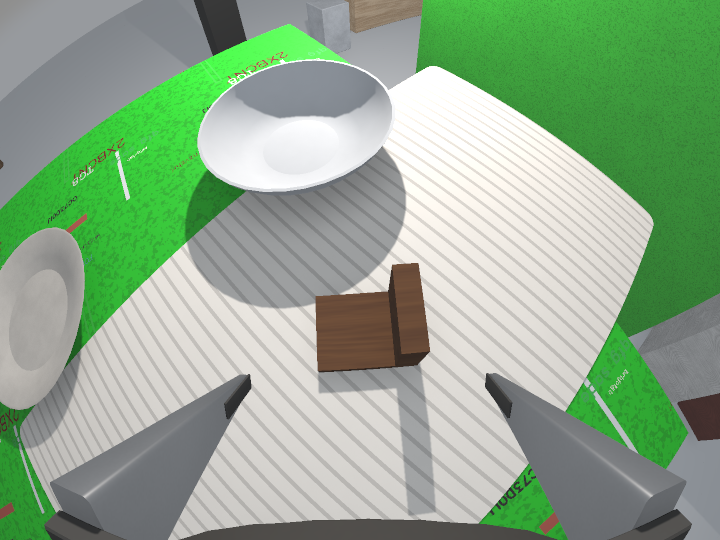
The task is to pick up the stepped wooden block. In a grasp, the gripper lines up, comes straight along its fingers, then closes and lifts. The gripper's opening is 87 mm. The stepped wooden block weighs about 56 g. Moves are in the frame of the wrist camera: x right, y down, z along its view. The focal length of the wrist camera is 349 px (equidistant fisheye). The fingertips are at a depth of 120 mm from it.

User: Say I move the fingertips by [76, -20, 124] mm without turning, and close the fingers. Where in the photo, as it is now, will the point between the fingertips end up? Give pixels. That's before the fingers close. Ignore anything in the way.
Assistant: [469, 299]

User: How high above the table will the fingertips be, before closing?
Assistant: 32 mm

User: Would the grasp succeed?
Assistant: No

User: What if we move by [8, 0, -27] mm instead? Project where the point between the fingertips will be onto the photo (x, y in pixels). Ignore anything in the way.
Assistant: [399, 414]

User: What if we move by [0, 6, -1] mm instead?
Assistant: [368, 400]
